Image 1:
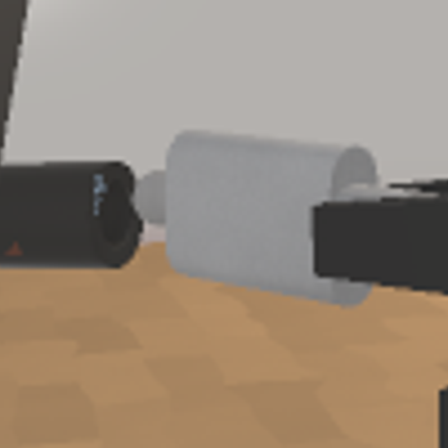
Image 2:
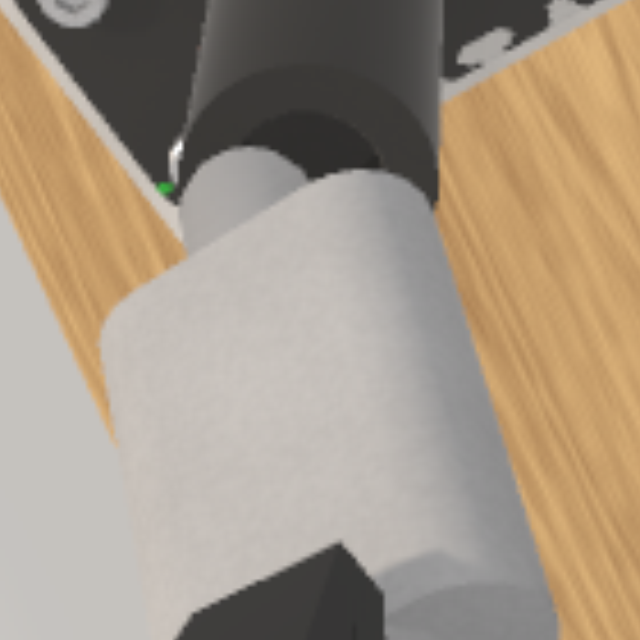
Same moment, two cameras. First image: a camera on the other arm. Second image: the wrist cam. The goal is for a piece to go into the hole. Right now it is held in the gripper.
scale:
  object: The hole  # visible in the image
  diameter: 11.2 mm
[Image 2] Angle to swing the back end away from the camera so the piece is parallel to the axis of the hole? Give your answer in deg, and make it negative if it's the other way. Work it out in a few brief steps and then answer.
Tip at [242, 191]
30 mm back along its center line: [315, 494]
If it were straight, that would be at [208, 428]
The difference has a component of 65.3 px further from the camera
At about 12.79 px/mm, that's 65.3 / 12.79 = 5.1 mm
Its back end leans asin(5.1 / 30) = 10° that way, so its tip points nearer to the camera
Answer: -10

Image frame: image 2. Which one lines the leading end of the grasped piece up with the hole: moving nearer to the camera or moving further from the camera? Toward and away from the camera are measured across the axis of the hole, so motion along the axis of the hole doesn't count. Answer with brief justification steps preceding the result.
Image 2: tip at [242, 191], hole at [308, 183]
Image 1: tip at [149, 196], hole at [116, 214]
Let g be the gap along the axis, d the offset away from image 2's camera, and s the offset to the right in image 2
s ≈ -4.7 mm
In image 2 it looks 1.0 mm out along the axis: 0.49 g + 0.87 d + 0.02 s = 1.0
In image 1 it looks 5.8 mm out along the axis: 0.86 g - 0.43 d - 0.28 s = 5.8
Solving: g = 4.6 mm, d = -1.3 mm
Answer: further
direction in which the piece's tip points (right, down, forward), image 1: [-0.73, -0.04, 0.68]
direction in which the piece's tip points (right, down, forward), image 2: [-0.17, -0.76, 0.63]
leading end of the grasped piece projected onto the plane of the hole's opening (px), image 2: [246, 160]
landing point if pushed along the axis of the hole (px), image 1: [127, 196]

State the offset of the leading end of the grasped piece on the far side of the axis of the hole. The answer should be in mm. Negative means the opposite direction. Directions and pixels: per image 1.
3.6
